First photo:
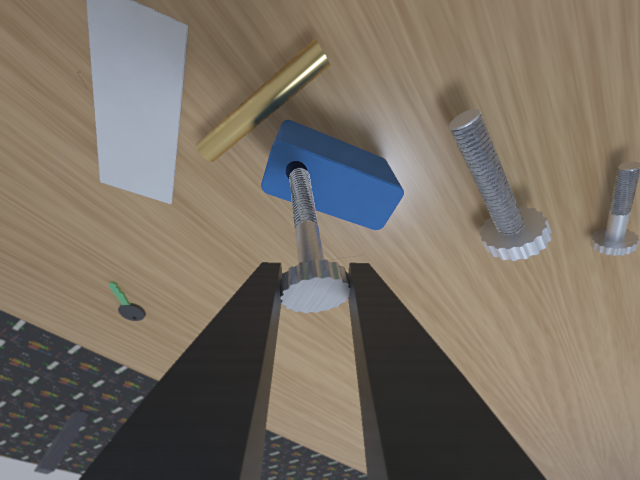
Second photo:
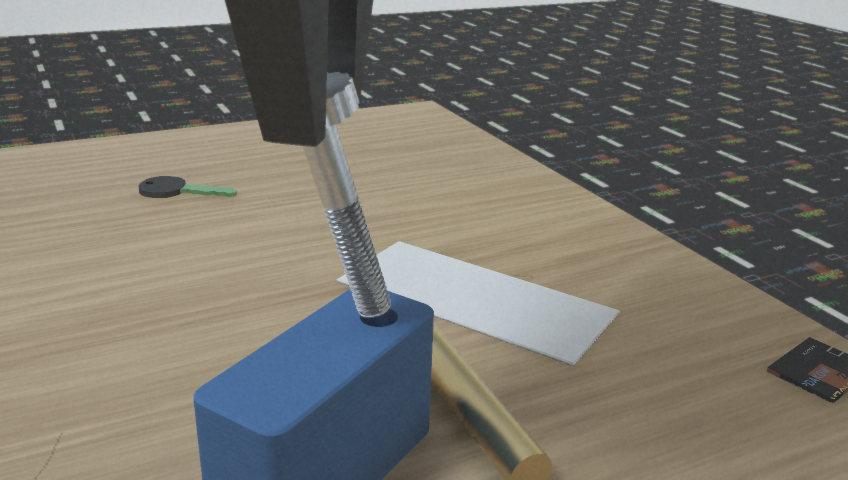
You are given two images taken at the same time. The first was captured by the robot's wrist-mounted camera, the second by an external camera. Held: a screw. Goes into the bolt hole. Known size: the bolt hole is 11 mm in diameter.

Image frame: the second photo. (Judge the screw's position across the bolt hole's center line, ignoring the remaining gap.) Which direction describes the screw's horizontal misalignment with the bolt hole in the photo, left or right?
Left
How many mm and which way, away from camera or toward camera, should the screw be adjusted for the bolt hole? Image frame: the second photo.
1 mm away from the camera.
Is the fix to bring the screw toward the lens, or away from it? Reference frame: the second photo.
Away from the lens, 1 mm.
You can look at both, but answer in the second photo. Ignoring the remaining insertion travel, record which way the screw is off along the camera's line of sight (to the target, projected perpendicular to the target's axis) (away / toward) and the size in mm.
Toward, 1 mm
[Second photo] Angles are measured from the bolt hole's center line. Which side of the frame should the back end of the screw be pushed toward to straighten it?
Right
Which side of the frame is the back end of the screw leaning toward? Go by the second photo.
Left
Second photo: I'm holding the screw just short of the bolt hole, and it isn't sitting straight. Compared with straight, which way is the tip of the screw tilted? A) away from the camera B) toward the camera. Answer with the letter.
A
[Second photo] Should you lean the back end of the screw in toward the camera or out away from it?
away
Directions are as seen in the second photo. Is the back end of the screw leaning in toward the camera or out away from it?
toward
